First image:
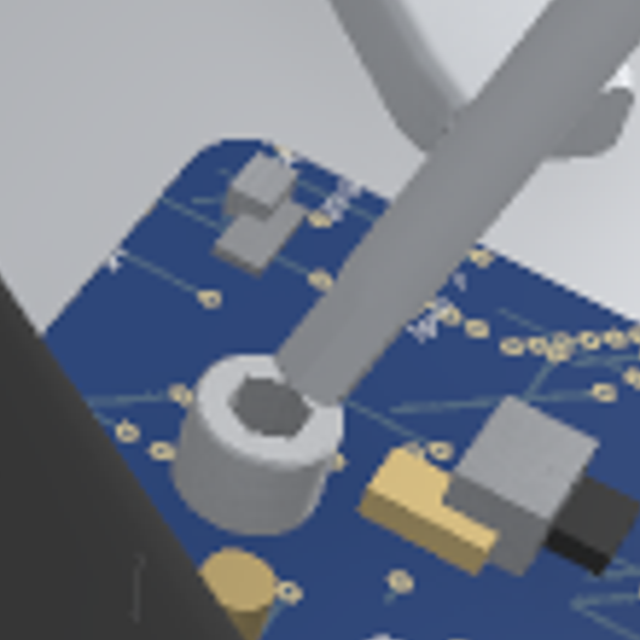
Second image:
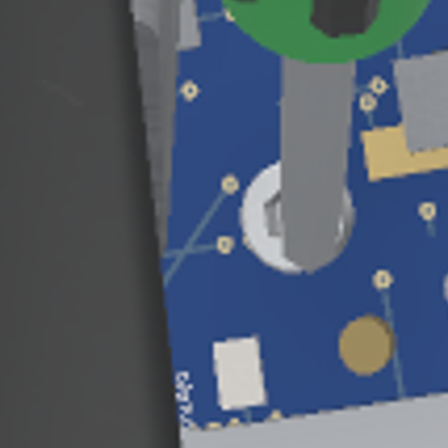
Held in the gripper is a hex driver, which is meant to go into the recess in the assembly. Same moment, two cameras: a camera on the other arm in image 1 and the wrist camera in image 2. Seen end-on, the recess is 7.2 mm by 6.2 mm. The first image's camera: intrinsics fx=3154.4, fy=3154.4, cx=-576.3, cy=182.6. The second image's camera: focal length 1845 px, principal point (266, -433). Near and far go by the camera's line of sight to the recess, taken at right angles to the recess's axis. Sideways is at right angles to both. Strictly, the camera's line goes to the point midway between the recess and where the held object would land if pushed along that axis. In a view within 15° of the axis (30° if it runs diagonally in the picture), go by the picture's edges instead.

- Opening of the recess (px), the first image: (269, 407)
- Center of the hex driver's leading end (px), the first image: (307, 380)
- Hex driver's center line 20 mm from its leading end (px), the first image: (455, 196)
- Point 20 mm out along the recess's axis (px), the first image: (327, 238)
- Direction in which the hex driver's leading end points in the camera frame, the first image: [-0.40, 0.73, 0.56]
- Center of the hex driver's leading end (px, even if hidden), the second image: (309, 243)
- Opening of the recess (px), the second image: (291, 216)
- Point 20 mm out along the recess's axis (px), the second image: (261, 218)
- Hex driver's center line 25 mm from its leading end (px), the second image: (314, 157)
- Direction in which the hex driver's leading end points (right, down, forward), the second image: [0.00, 0.63, 0.78]
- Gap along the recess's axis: 8 mm
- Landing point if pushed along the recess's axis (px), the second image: (320, 241)
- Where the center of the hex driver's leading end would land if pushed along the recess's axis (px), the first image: (283, 448)
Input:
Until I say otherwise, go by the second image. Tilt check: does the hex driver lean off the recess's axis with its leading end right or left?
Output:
Left
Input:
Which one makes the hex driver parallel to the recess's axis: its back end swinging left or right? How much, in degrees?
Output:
9 degrees left
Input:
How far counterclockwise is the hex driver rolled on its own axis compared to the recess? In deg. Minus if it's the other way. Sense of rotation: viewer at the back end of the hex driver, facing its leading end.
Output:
-7
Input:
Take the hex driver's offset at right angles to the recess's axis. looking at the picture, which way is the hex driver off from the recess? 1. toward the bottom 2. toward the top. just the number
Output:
1
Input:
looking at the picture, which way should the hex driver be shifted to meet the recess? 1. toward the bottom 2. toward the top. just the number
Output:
2
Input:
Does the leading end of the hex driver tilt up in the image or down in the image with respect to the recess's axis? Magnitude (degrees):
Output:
20 degrees down
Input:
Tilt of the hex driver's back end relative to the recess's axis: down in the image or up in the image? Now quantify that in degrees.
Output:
20 degrees up
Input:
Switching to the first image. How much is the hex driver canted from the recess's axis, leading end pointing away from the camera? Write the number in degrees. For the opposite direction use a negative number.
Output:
-16
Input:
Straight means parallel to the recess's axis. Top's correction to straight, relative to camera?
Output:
16° toward the camera.
